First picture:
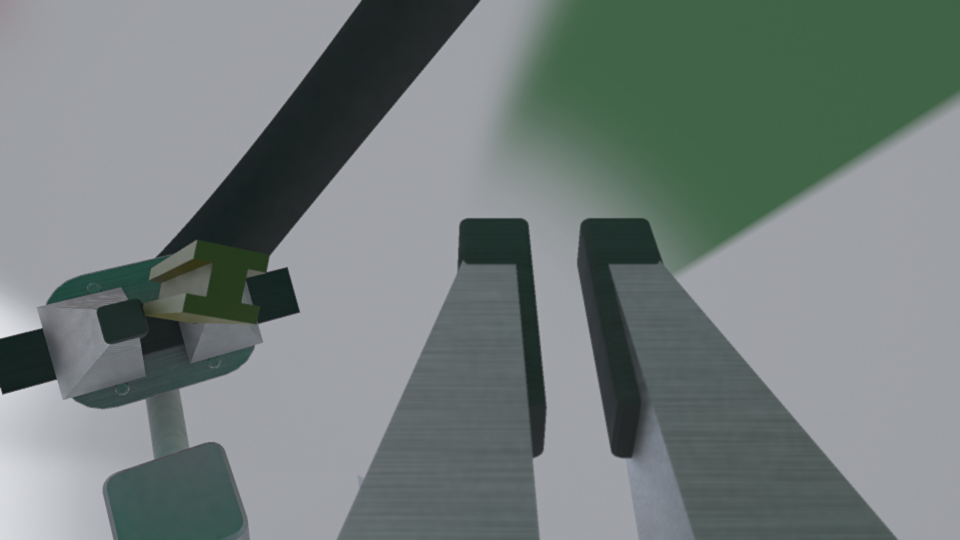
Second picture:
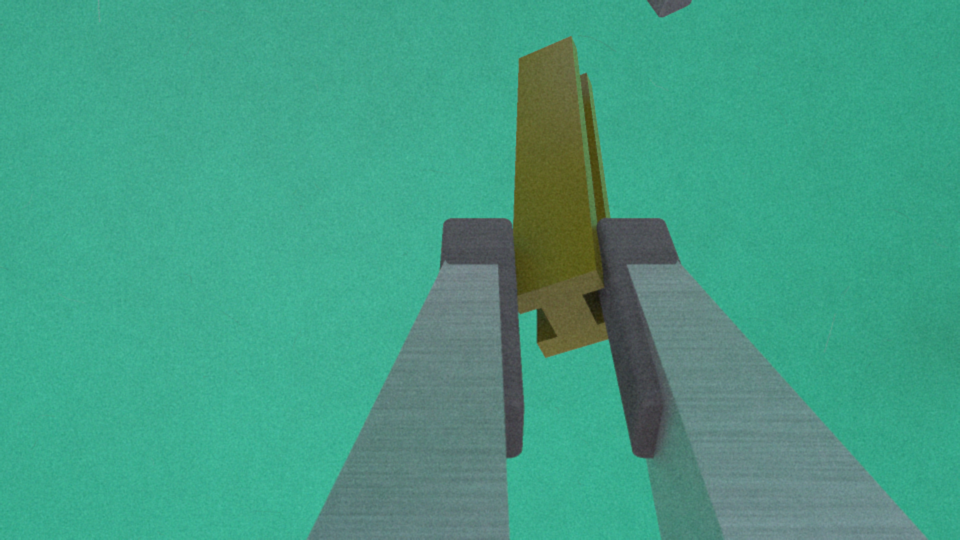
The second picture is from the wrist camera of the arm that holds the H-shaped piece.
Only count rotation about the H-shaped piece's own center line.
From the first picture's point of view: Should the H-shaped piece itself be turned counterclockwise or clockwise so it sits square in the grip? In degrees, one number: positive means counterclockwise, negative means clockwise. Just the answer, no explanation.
+25.5

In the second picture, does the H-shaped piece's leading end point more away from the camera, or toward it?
Away
